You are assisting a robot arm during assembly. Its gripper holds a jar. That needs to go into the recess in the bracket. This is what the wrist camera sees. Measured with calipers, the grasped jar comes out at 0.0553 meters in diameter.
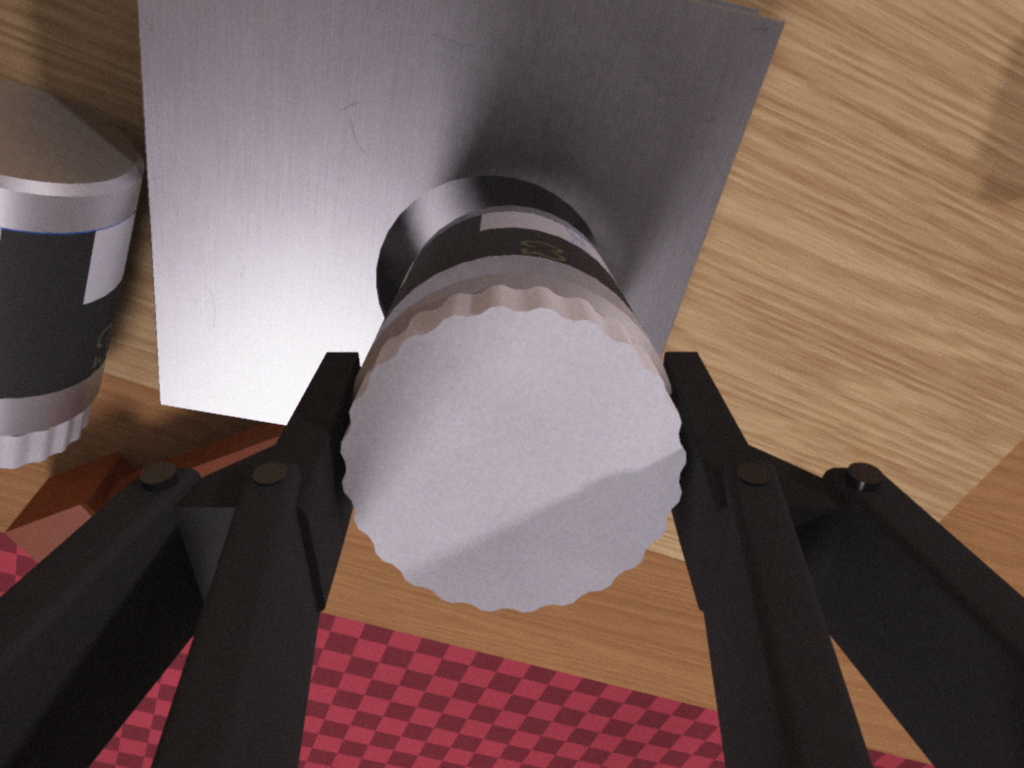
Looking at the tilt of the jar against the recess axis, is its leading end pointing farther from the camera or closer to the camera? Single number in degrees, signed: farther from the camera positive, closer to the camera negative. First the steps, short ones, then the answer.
If it were straight, the jar would be seen about 27° from end-on
It's seen about 16° from end-on
Its rear end leans 27 - 16 = 11° closer to the camera, so its leading end points farther from the camera
Answer: 11
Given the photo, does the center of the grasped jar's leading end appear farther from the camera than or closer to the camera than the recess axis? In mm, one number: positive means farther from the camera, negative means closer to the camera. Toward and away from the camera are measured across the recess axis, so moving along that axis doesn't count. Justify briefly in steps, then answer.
Leading end at (508, 311), recess at (490, 289)
Gap along the axis ≈ 6.8 mm
Pushed straight in, it lands at (508, 300)
Its miss has a component of 10.6 px farther from the camera
Scale that way ≈ 3.38 px/mm
Offset = 10.6 / 3.38 = 3.1 mm
Answer: 3.1
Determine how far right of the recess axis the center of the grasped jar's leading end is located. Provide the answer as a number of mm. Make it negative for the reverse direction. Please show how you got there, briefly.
Leading end at (508, 311), recess at (490, 289)
Gap along the axis ≈ 6.8 mm
Pushed straight in, it lands at (508, 300)
Its miss has a component of 18.0 px right
Scale that way ≈ 3.74 px/mm
Offset = 18.0 / 3.74 = 4.8 mm
Answer: 4.8
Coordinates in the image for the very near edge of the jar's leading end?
(511, 212)
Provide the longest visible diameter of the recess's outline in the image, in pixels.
229 px
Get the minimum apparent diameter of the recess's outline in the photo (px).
208 px
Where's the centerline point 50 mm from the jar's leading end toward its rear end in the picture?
(510, 382)
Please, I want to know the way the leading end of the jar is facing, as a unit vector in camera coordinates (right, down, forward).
[-0.01, -0.37, 0.93]
